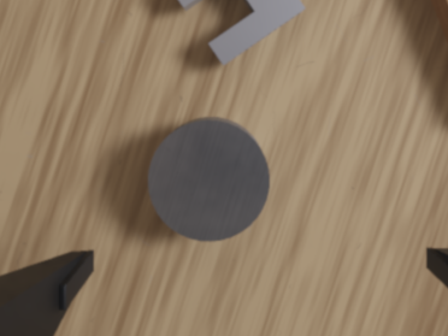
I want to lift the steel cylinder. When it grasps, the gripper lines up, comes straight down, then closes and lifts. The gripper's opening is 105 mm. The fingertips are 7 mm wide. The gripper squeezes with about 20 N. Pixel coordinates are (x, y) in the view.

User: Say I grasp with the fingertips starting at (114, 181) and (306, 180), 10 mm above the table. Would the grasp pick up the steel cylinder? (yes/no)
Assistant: yes
